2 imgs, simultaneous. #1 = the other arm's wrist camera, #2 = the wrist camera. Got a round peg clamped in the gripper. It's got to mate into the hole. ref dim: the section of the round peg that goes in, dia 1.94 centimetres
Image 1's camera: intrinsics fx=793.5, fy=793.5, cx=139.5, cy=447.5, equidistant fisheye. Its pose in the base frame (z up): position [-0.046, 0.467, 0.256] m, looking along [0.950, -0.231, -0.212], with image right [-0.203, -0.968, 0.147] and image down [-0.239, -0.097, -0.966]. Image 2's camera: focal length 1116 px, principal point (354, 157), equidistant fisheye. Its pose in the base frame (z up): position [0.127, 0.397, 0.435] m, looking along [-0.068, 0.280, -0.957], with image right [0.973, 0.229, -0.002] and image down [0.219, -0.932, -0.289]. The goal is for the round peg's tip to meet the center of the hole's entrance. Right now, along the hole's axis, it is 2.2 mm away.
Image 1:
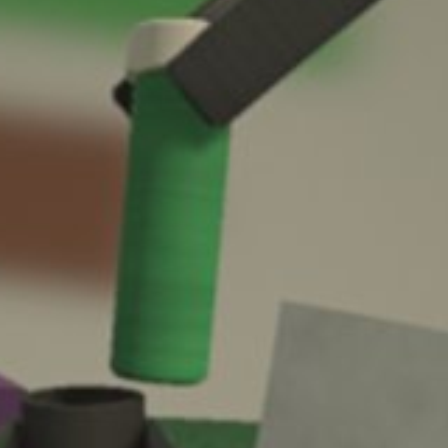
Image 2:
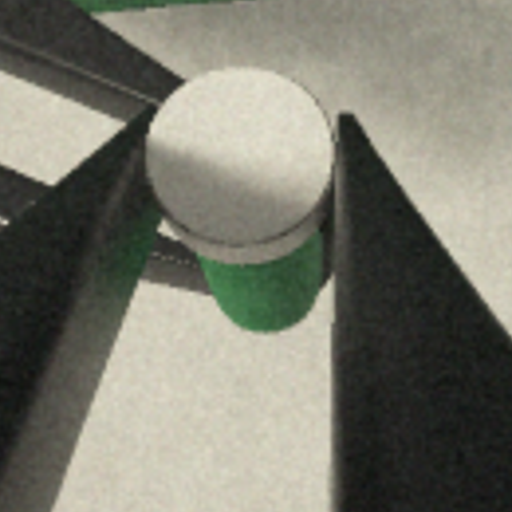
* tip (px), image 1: (157, 379)
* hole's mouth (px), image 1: (82, 395)
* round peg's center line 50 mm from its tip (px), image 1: (180, 125)
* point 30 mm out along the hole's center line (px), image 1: (80, 236)
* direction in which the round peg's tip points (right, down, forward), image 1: [-0.09, 0.97, 0.21]
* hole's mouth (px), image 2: (274, 208)
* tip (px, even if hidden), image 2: (266, 282)
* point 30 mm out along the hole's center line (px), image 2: (269, 137)
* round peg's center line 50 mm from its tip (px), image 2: (249, 198)
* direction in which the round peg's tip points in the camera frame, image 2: [-0.03, 0.34, 0.94]
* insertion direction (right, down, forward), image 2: [-0.03, 0.43, 0.90]
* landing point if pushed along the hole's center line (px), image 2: (267, 286)
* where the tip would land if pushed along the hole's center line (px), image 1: (157, 390)

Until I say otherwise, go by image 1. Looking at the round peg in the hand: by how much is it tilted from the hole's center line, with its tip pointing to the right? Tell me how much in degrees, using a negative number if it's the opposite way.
-5.1

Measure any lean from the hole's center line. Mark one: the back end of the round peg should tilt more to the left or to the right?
left

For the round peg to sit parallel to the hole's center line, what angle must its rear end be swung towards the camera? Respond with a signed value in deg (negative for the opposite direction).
+1.9

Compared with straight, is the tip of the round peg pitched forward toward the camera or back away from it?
The tip is pitched forward toward the camera.

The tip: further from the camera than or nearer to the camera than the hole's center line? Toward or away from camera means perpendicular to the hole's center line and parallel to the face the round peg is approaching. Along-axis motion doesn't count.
further

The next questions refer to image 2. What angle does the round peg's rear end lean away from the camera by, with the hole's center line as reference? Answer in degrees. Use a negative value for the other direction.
-5.3
